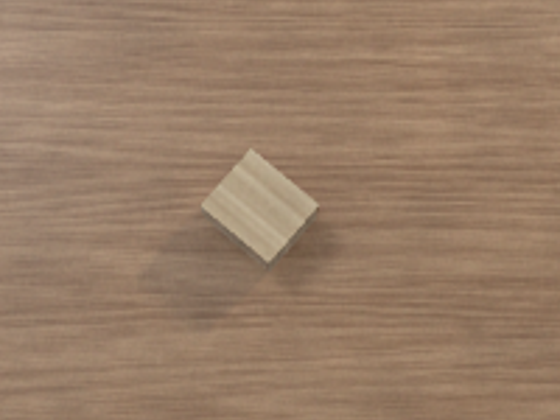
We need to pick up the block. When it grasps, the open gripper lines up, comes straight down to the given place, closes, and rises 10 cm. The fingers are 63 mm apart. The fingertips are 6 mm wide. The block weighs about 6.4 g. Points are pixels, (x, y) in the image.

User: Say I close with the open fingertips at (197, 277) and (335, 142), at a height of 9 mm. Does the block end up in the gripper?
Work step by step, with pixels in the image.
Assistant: Way in: clear.
The fingers overlap it by 6 mm from their tips.
Width at the pads: 24 mm
Once gripped, the pads press on it head-on.
Weight: about 6.4 g
Center of mass: (260, 211), 1 mm horizontally from the middle of where it's gripped
The pads can hold that.
Answer: Yes.
